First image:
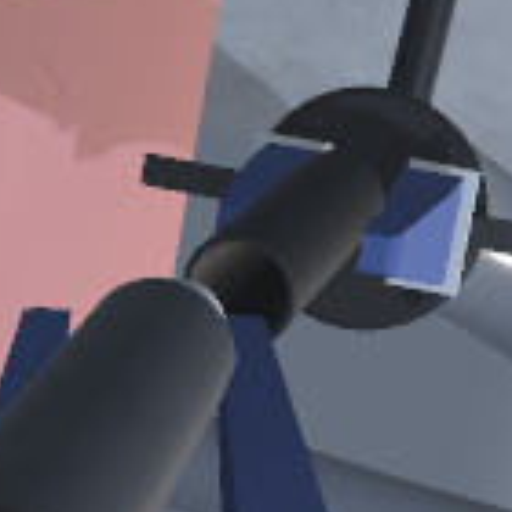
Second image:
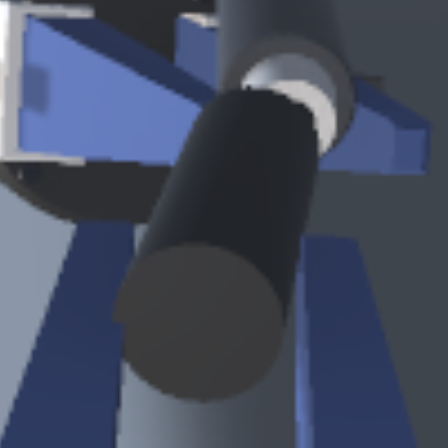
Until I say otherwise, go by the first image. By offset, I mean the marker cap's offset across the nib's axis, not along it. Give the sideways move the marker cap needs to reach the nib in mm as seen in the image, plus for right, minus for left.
-5.4 mm
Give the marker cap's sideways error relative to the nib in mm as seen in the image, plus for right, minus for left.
+5.4 mm
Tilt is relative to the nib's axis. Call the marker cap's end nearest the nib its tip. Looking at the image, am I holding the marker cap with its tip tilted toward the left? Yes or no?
Yes
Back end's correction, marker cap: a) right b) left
b
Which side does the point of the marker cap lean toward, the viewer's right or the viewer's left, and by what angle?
The viewer's left, 7°
